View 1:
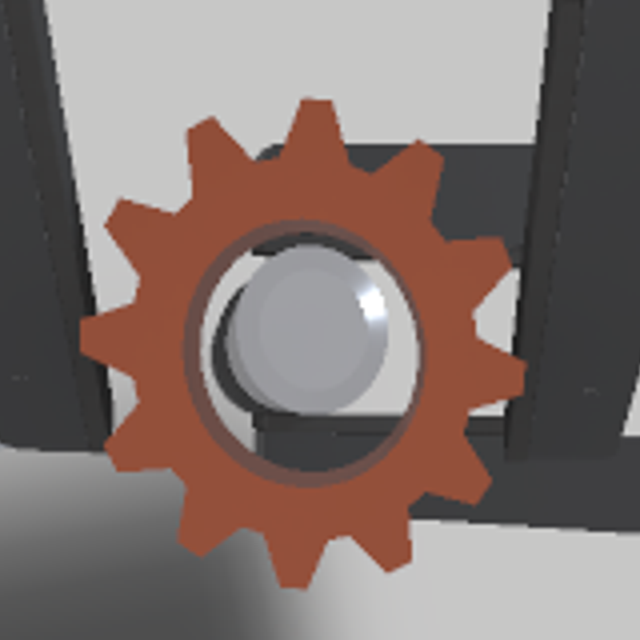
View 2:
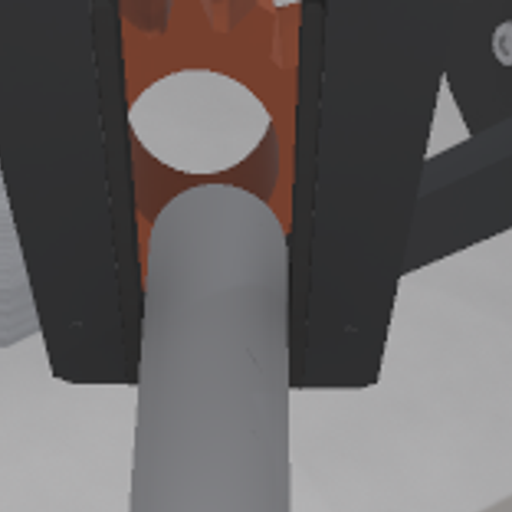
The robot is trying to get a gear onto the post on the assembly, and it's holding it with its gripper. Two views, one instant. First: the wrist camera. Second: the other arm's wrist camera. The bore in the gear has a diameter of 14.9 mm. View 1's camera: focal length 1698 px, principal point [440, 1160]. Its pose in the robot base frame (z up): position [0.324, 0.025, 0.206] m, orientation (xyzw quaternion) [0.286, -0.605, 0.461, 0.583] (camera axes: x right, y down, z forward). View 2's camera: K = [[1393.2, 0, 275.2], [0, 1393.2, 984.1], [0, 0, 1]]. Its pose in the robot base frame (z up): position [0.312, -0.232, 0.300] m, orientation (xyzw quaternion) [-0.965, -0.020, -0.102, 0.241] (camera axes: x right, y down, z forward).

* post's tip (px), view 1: [313, 330]
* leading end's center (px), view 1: [309, 355]
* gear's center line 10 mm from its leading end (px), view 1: [306, 357]
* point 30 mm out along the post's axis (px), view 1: [345, 313]
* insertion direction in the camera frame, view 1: [-0.13, -0.41, 0.90]
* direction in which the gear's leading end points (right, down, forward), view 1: [-0.05, -0.43, 0.90]
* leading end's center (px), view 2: [199, 160]
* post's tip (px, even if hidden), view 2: [218, 241]
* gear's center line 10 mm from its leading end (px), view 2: [199, 112]
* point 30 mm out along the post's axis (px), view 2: [223, 65]
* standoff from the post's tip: 15.3 mm
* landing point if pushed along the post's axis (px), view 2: [195, 255]
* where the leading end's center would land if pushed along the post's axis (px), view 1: [297, 360]

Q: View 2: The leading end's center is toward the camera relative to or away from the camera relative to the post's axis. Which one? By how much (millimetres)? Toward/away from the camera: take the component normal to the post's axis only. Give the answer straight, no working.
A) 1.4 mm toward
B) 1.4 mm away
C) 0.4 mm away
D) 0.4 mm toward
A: B

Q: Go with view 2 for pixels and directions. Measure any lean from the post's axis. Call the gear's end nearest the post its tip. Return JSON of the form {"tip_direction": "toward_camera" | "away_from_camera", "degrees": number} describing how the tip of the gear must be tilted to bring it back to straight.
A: {"tip_direction": "away_from_camera", "degrees": 5}

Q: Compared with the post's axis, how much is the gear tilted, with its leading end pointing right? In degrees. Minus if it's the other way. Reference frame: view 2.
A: 1

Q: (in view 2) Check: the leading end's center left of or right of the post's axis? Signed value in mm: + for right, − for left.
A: -2.0
